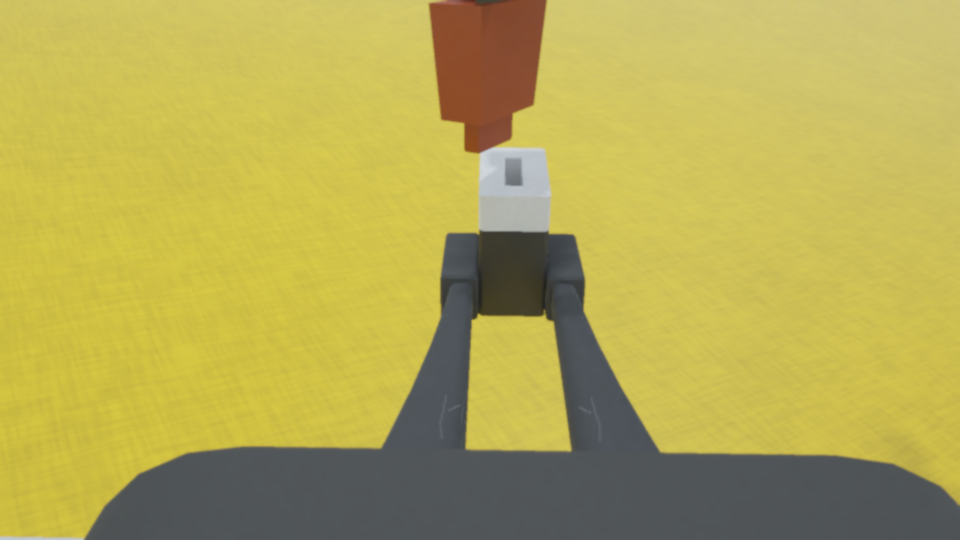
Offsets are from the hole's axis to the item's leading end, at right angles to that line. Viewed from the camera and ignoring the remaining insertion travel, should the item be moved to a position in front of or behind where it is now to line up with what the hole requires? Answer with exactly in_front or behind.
behind
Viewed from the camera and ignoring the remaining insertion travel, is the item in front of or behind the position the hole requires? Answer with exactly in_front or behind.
in_front
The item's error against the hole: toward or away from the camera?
Toward
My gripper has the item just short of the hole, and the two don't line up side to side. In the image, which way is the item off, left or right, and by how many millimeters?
Left, 4.4 mm
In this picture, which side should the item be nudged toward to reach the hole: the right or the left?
It should be nudged toward the right.
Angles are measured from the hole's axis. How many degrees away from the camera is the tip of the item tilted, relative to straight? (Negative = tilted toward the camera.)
-8°
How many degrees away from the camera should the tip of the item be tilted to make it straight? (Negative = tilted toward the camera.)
8°
